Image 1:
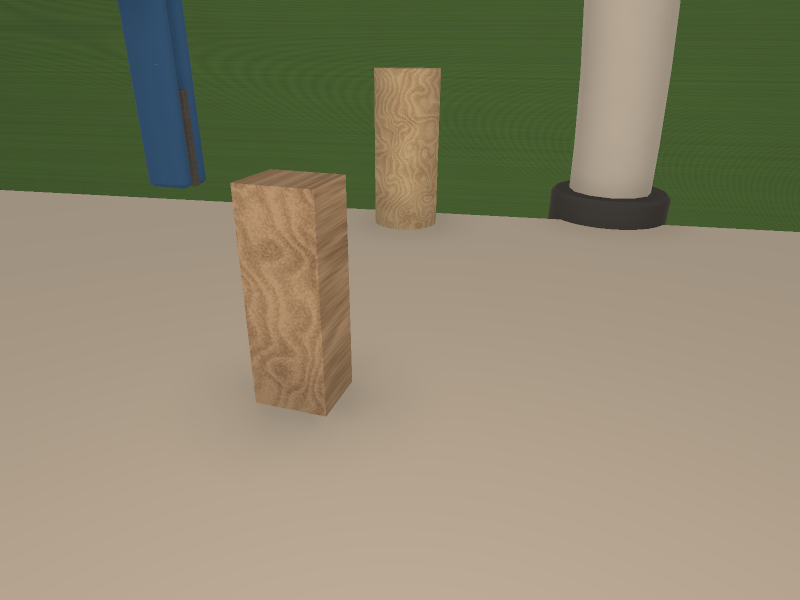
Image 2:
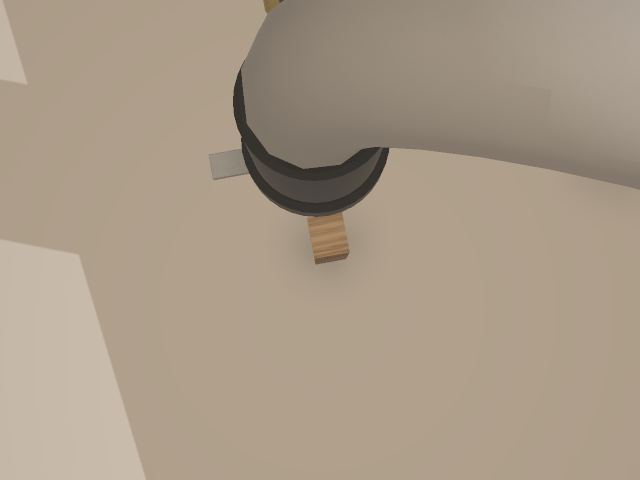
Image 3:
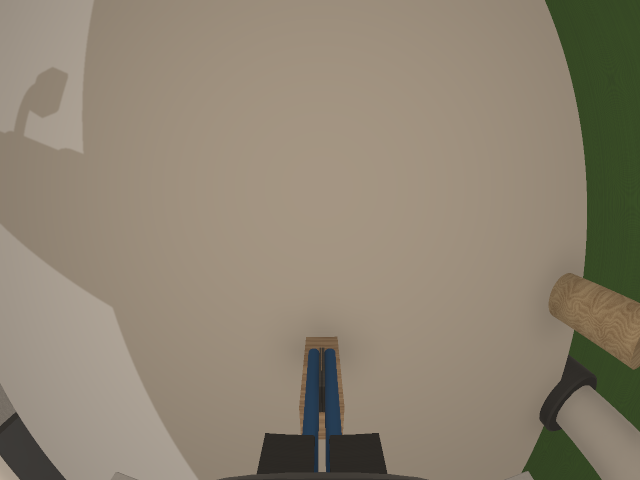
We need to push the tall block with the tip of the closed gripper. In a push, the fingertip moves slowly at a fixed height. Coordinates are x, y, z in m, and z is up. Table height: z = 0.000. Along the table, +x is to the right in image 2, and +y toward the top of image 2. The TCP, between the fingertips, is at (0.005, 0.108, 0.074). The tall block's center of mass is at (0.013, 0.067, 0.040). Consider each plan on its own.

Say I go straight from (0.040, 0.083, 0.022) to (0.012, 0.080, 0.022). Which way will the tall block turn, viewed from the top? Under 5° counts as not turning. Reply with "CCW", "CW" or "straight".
CCW

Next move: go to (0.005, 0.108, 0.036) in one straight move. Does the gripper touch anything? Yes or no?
No
